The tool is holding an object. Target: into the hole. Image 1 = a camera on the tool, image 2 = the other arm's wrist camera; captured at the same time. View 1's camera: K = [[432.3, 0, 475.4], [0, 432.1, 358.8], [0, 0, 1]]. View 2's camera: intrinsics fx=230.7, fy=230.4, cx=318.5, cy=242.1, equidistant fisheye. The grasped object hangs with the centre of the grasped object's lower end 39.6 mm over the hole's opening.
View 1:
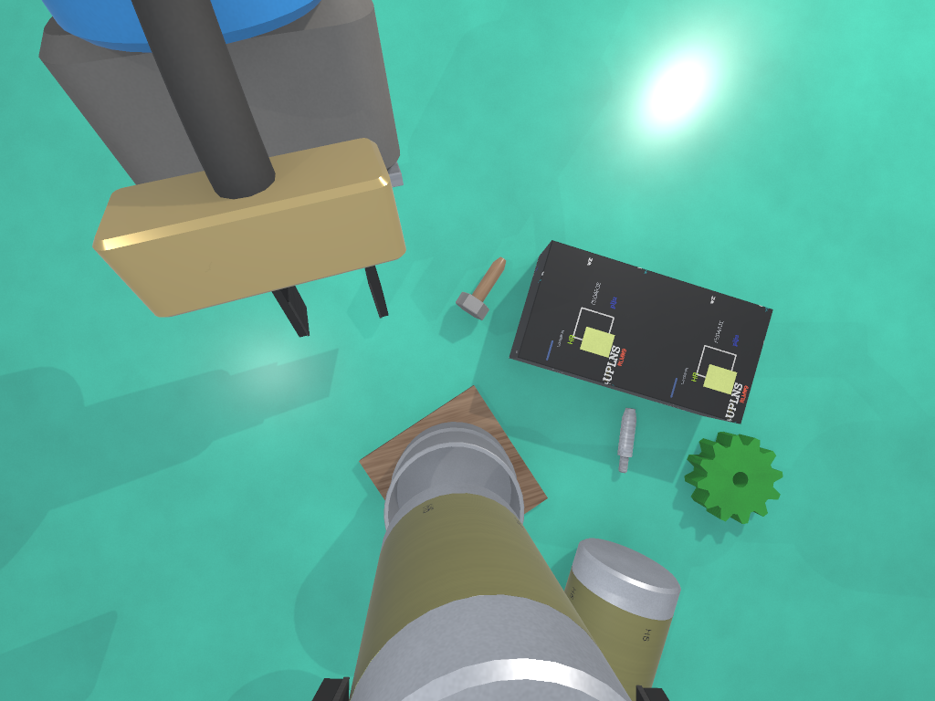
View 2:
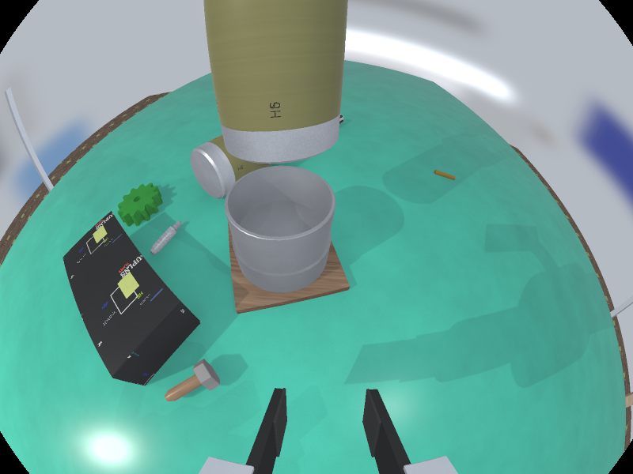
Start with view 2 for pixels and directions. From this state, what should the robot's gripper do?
Swing the object's rear end 3.8° right, pivoting on its leading end. Shift the object 2.9 mm toward the camera. Then push it straight in.
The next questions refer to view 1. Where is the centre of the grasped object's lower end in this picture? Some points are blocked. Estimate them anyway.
[454, 553]
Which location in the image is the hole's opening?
[454, 512]
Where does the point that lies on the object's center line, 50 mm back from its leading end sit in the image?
[467, 627]
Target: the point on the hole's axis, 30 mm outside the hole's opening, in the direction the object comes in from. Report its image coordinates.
[454, 536]
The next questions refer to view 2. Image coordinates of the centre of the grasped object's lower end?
[281, 137]
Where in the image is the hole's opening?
[279, 195]
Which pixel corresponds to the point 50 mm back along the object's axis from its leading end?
[276, 44]
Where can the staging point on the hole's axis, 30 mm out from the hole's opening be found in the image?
[279, 155]
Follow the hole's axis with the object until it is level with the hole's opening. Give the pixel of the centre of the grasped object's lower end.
[282, 192]
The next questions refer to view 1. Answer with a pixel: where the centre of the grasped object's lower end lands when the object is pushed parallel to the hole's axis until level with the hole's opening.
[454, 518]
